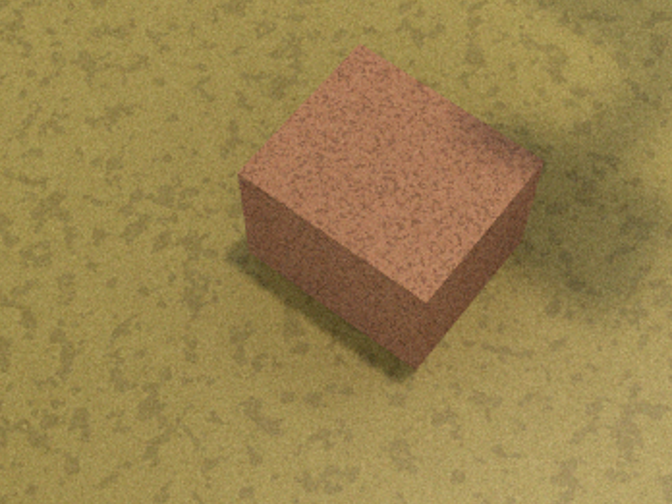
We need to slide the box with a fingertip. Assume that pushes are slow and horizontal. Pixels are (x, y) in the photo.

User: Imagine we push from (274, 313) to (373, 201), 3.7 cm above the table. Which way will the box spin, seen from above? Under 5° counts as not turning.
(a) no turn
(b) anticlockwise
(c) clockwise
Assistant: a
